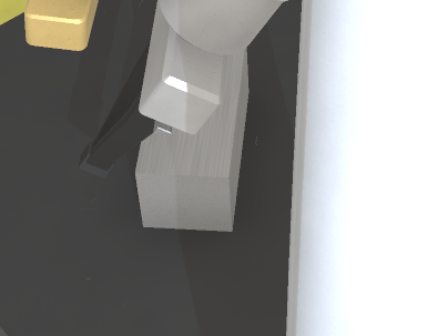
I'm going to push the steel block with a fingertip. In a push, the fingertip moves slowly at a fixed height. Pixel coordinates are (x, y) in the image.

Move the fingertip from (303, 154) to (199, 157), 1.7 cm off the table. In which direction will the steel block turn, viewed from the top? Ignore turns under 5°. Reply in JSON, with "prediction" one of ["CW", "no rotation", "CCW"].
{"prediction": "CW"}
